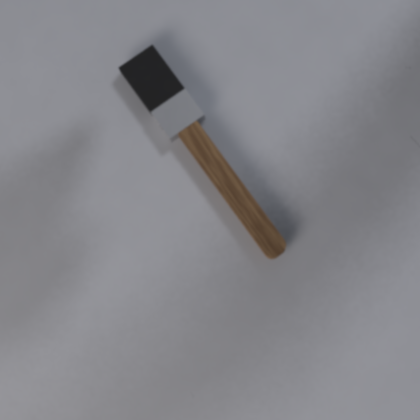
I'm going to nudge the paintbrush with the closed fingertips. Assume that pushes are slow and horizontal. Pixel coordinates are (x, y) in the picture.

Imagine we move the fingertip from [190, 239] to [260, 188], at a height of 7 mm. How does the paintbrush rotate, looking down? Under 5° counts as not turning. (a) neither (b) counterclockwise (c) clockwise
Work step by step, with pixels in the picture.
In the picture, it goes mostly right.
The center of mass is at [196, 140].
The push's line passes below the center of mass.
Pushing right, below the center of mass, turns it counterclockwise.
Answer: b
